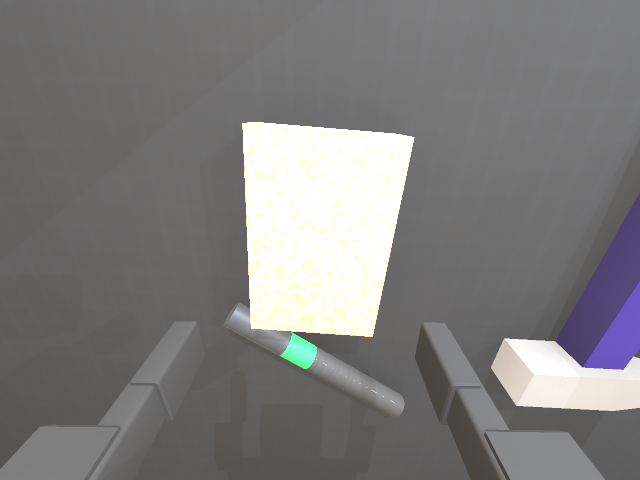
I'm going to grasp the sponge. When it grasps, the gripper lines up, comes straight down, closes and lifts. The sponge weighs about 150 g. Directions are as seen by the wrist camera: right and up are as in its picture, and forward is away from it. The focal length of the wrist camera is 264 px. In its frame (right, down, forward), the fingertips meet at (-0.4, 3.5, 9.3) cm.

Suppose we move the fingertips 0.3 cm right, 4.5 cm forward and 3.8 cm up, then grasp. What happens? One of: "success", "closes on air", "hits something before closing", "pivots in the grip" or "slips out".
success
